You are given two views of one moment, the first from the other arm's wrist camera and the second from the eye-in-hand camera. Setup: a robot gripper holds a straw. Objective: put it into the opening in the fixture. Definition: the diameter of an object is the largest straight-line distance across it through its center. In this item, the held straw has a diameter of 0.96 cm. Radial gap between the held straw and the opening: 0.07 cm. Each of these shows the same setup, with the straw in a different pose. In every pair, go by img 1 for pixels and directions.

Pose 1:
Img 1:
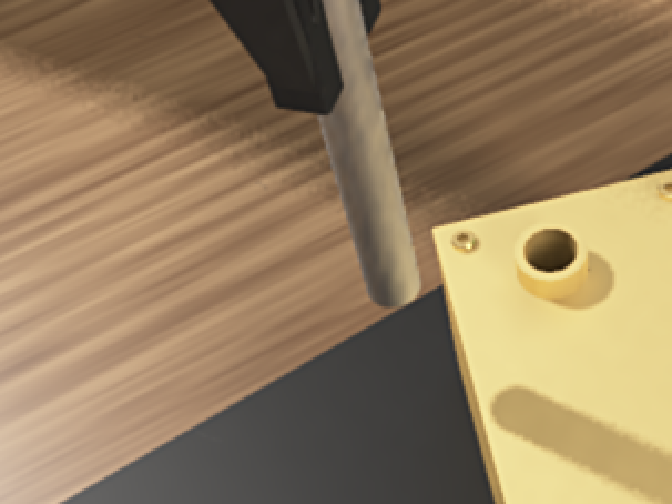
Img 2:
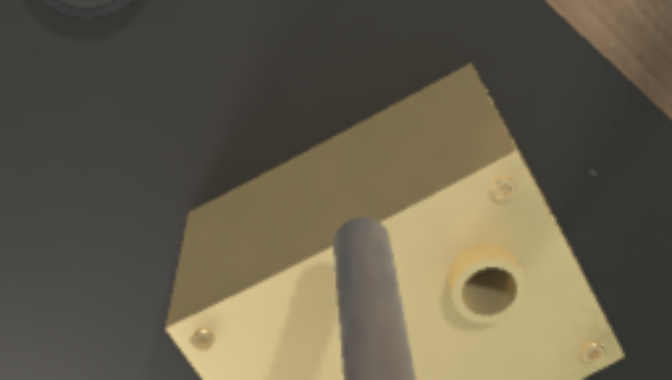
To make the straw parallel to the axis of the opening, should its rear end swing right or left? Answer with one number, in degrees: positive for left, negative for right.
0.0
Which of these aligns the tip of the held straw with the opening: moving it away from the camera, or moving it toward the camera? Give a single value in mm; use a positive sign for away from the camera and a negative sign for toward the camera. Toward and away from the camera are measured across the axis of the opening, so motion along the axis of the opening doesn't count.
+15
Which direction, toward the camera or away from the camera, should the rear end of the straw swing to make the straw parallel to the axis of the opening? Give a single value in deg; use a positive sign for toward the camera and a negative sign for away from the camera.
0.0
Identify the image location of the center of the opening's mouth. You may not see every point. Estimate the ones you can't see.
[550, 250]

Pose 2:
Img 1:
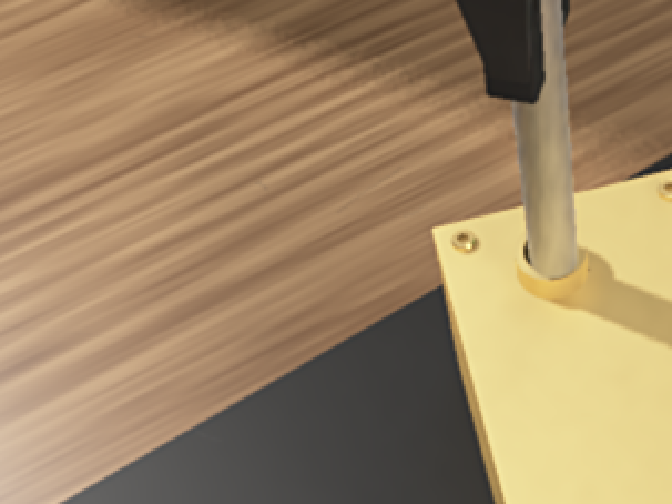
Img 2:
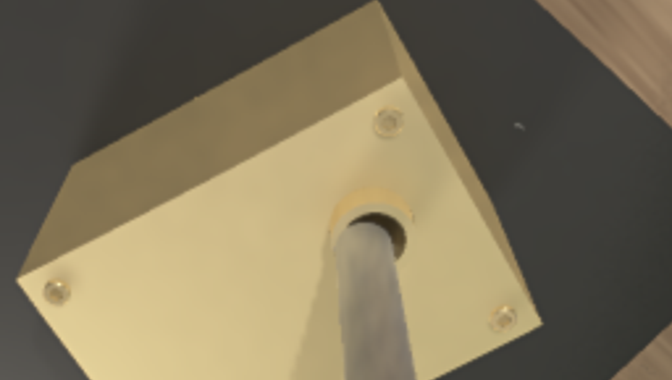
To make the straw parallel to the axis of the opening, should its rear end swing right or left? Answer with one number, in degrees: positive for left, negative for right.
-0.4
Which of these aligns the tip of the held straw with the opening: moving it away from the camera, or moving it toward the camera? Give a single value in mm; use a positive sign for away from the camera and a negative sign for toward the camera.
+2
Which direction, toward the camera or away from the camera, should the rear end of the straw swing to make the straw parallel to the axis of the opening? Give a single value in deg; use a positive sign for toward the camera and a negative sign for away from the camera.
-0.2
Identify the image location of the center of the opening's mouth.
[550, 250]
